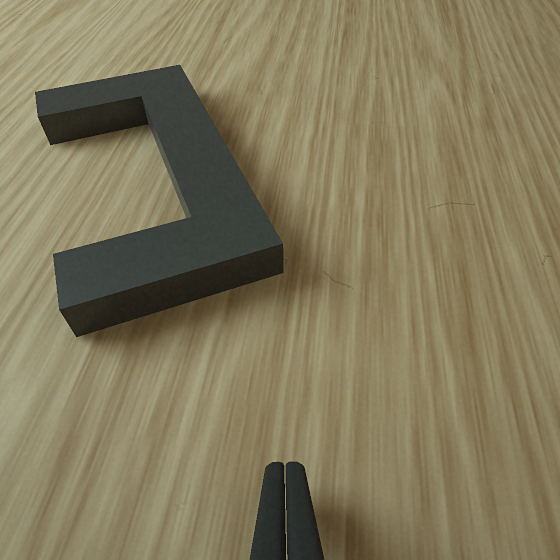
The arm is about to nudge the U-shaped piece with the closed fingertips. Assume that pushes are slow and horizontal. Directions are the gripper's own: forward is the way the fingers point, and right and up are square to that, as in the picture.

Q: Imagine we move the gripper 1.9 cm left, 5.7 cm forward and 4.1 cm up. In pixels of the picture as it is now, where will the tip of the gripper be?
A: (220, 248)

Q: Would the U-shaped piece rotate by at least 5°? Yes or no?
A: No
